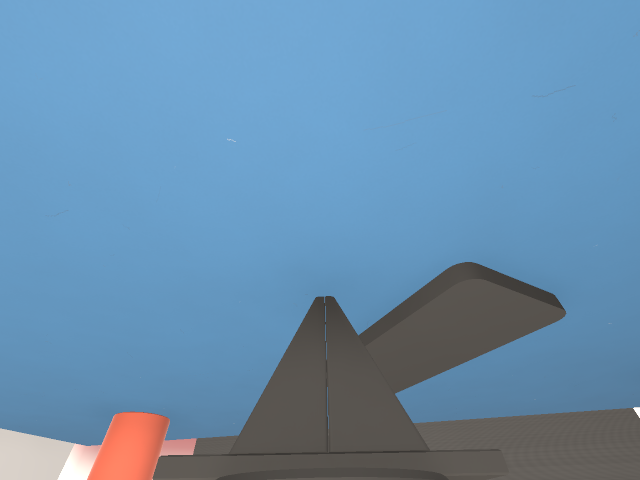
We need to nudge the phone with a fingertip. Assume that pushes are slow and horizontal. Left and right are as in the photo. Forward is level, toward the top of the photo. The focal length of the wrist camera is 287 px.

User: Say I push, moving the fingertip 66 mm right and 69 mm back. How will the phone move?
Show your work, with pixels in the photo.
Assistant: The push goes from [324, 299] to [425, 356].
In the photo, it goes mostly right.
The center of mass is at [413, 349].
The push's line passes through the center of mass.
Pushing right, through the center of mass, slides it with almost no turn.
Answer: It slides along with almost no turn.
